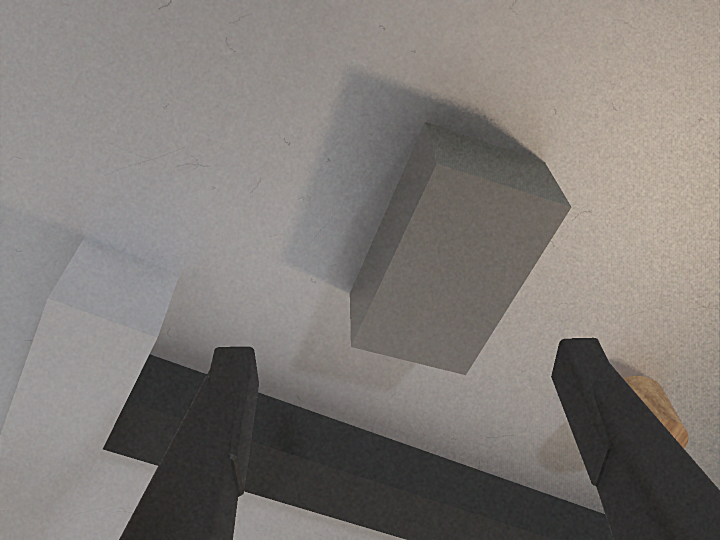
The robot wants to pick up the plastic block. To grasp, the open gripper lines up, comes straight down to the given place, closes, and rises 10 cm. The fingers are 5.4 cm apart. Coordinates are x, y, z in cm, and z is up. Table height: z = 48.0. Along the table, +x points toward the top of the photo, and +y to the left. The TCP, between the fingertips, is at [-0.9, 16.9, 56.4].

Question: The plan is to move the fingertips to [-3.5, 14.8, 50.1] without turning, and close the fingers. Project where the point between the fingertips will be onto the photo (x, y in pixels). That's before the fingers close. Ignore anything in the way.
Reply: [454, 272]

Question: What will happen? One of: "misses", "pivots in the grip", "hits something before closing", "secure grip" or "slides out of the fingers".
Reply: secure grip
